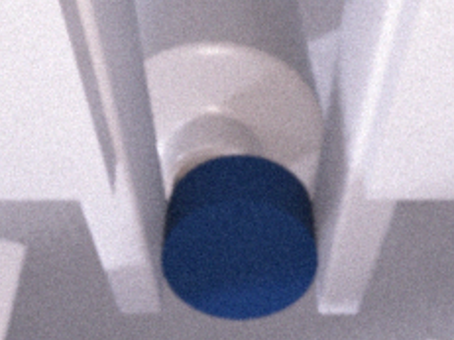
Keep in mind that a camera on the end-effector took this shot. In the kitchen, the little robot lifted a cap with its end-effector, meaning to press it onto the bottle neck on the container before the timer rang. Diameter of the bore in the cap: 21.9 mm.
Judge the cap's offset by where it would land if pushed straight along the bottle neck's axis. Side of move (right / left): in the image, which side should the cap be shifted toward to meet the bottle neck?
Left
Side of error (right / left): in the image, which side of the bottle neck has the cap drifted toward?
Right
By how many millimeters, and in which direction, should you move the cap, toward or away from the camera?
6.5 mm away from the camera
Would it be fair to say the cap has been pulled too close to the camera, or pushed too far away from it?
pulled
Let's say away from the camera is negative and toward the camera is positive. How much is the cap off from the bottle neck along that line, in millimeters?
+6.5 mm
